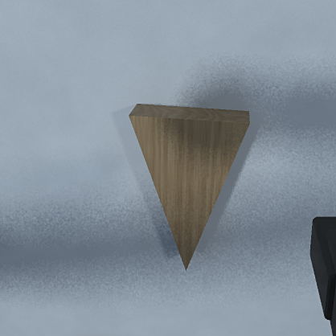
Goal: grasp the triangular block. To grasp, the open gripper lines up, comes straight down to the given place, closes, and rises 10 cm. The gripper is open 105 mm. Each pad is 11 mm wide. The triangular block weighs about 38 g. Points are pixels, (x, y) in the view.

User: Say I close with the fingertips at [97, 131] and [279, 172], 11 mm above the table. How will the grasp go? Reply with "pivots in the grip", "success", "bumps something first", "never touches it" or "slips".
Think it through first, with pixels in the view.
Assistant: Way in: clear.
The fingers overlap it by 9 mm from their tips.
Width at the pads: 52 mm
Once gripped, the pads press on it about 20° from head-on.
Weight: about 38 g
Center of mass: [190, 167], 11 mm horizontally from the middle of where it's gripped
The pads can hold that.
Answer: success
